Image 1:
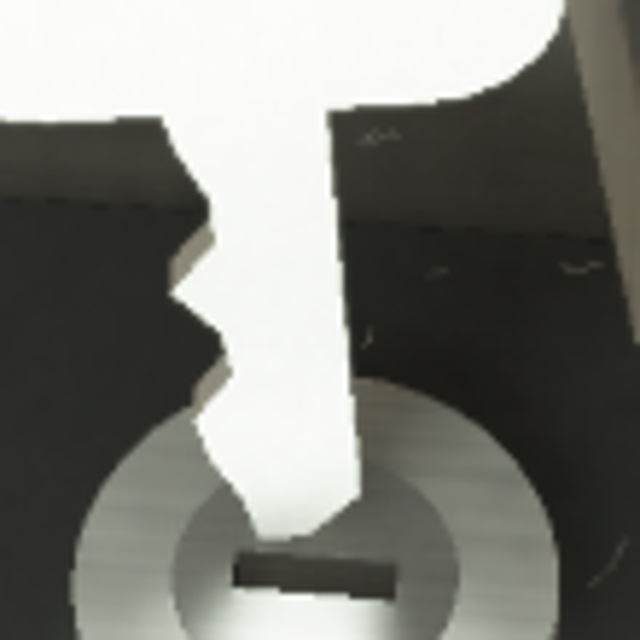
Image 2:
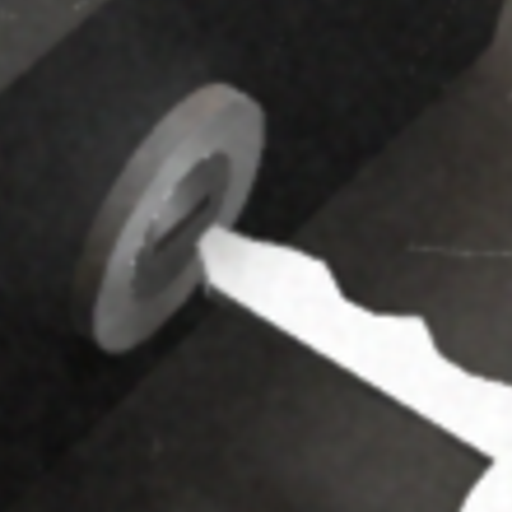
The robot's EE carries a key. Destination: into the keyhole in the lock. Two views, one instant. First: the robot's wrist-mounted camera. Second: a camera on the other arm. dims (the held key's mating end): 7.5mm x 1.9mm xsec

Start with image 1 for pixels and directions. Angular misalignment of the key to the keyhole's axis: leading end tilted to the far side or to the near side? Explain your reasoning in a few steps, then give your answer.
If it were straight, the key would be seen about 34° from end-on
It's seen about 37° from end-on
Its tail end leans 37 - 34 = 3° to the far side, so its leading end points to the near side
Final answer: Near side
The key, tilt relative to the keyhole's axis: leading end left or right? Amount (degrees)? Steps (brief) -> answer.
Leading end at x=282, y=520
30 mm back along its center line: x=234, y=82
If it were straight, that would be at x=254, y=111
The difference has a component of 17.6 px left
At about 24.0 px/mm, that's 17.6 / 24.0 = 0.7 mm
Its tail end leans asin(0.7 / 30) = 1° that way, so its leading end points right
Final answer: Right, 1°
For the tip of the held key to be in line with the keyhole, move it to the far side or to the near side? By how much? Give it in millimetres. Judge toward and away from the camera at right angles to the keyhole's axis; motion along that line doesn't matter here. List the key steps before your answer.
Image 1: leading end at x=282, y=520, keyhole at x=315, y=575
Image 2: leading end at x=204, y=240, keyhole at x=180, y=226
Let g be the gap along the axis, d the offset away from image 1's camera, and s the offset to the right in image 1
s ≈ -1.3 mm
In image 1 it looks 2.6 mm out along the axis: 0.54 g + 0.84 d + 0.01 s = 2.6
In image 2 it looks 2.2 mm out along the axis: 0.95 g + 0.27 d - 0.17 s = 2.2
Solving: g = 1.5 mm, d = 2.2 mm
Final answer: Near side, 2.2 mm
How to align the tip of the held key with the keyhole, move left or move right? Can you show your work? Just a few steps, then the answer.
Leading end at x=282, y=520, keyhole at x=315, y=575
Gap along the axis ≈ 1.4 mm
Pushed straight in, it lands at x=284, y=537
Its miss has a component of 28.4 px left
Scale that way ≈ 21.31 px/mm
Offset = 28.4 / 21.31 = 1.3 mm
Final answer: Right
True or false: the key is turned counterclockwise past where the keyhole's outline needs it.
True
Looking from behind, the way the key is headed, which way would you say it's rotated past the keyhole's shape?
Counterclockwise.
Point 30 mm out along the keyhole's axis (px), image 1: x=290, y=173
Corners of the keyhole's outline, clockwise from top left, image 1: x=236, y=549, x=399, y=562, x=394, y=602, x=230, y=588
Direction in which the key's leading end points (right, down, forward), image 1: [0.08, 0.76, 0.65]
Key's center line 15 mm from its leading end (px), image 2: x=362, y=337
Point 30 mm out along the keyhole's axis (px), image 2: x=500, y=417
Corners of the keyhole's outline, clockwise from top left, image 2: x=154, y=243, x=210, y=191, x=206, y=210, x=150, y=262
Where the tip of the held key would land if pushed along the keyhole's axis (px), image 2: x=189, y=232
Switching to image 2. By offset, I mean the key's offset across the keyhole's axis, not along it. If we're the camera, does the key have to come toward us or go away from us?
toward us
